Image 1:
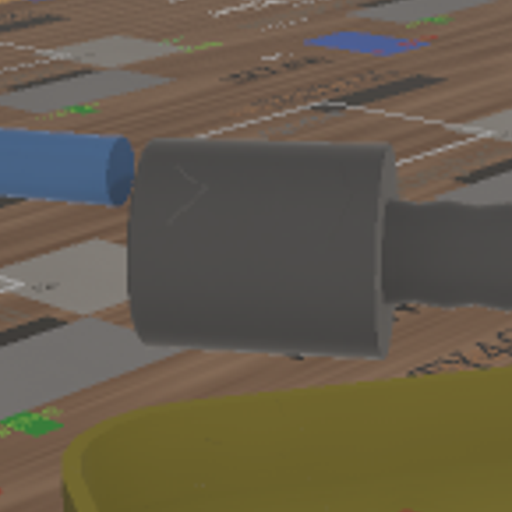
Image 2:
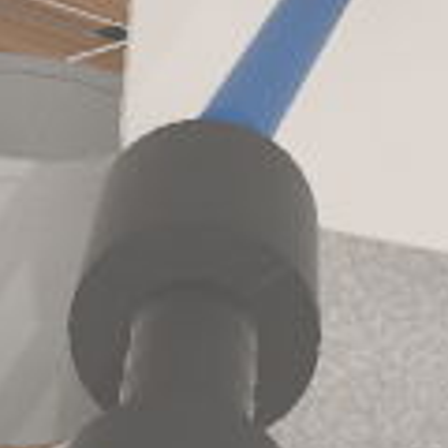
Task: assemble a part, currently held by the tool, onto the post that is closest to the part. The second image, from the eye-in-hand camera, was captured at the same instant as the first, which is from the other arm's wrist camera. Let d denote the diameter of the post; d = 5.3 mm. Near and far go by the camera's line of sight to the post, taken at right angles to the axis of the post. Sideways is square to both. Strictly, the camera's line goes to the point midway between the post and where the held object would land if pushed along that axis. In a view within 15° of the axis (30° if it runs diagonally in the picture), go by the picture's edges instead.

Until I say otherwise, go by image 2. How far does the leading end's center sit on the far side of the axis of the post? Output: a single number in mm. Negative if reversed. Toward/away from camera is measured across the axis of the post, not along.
+4.9
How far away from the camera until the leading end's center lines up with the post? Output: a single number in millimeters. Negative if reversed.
-4.9
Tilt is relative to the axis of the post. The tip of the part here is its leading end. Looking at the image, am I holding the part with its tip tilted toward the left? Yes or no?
Yes
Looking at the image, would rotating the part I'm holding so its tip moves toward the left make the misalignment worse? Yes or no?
Yes
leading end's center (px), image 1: x=149, y=241
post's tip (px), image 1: x=120, y=171
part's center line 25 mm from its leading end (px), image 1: x=485, y=255
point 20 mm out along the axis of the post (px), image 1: x=376, y=192
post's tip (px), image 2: x=225, y=144
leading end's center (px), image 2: x=206, y=224
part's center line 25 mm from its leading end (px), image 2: x=188, y=392
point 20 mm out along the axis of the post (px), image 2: x=157, y=252
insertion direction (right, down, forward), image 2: [0.19, -0.52, 0.83]
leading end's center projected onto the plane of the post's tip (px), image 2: x=213, y=213
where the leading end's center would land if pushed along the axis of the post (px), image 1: x=121, y=238
